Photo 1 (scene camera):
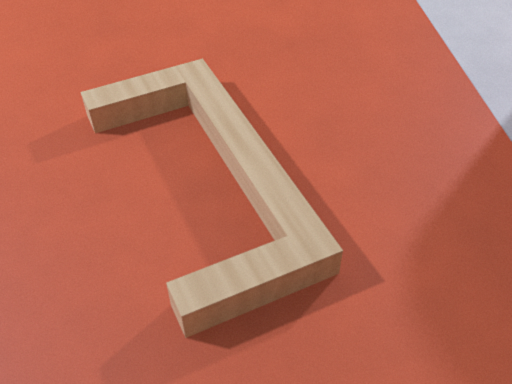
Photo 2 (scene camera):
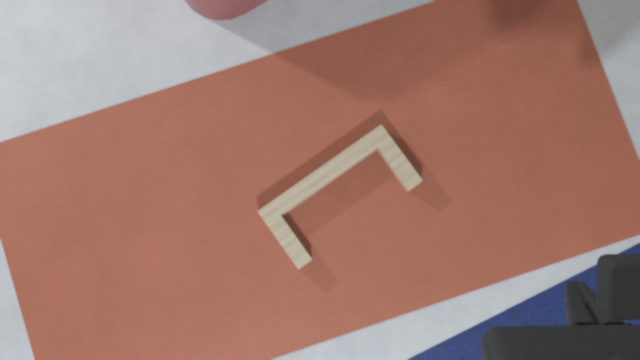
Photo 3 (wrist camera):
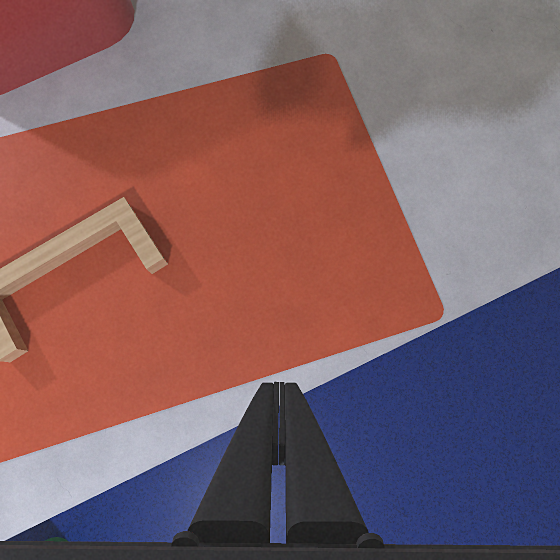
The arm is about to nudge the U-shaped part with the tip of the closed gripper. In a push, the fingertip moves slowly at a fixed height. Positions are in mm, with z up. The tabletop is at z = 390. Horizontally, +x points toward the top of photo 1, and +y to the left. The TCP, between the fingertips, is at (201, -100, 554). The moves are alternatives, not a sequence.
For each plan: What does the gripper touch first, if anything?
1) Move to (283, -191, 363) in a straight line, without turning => The table
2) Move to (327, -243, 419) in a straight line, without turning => Nothing
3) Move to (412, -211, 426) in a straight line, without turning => Nothing
